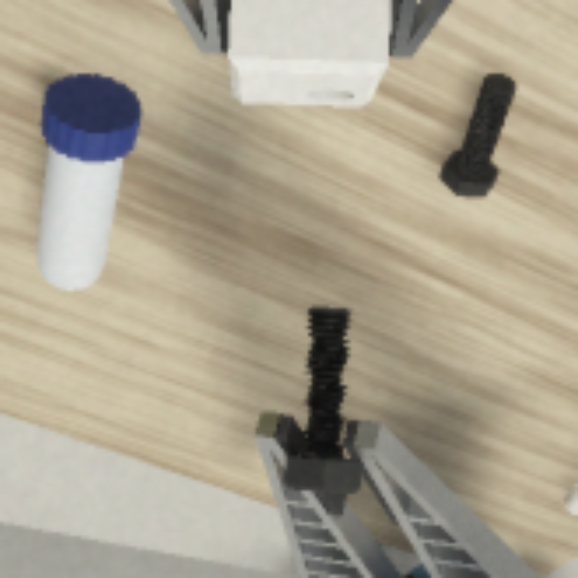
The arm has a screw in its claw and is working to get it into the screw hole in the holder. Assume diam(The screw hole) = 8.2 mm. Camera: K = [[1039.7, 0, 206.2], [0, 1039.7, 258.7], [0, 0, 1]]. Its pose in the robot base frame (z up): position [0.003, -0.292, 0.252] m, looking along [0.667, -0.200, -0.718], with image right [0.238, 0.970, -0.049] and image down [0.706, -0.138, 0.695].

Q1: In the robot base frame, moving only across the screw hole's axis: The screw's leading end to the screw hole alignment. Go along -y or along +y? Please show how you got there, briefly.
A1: Move right ≈ -1.4 mm, along [0.19, 0.98, 0.06]
Move to the far side ≈ -3.2 mm, along [0.73, -0.10, -0.67]
y: -1.4 × 0.98 + -3.2 × -0.1 = -1.1 mm
=> -y

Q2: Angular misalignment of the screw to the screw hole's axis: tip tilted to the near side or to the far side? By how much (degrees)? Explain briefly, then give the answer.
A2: If it were straight, the screw would be seen about 89° from end-on
It's seen about 85° from end-on
Its rear end leans 89 - 85 = 4° to the near side, so its tip points to the far side
=> 4 degrees to the far side

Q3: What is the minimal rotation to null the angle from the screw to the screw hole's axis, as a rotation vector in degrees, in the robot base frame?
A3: [0, 4, 1]

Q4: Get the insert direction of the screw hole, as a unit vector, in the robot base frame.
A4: [-0.65, 0.17, -0.74]

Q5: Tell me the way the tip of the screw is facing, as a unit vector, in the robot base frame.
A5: [-0.60, 0.17, -0.78]
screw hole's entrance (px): (330, 95)
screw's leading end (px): (329, 309)
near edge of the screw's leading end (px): (330, 307)
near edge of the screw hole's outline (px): (330, 90)
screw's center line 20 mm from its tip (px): (324, 425)
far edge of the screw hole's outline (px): (330, 100)
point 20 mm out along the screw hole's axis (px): (326, 210)
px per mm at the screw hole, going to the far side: 1.3
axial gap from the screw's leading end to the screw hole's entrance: 37.0 mm
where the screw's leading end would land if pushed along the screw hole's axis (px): (338, 99)
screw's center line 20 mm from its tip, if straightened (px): (325, 424)
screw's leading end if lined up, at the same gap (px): (321, 308)
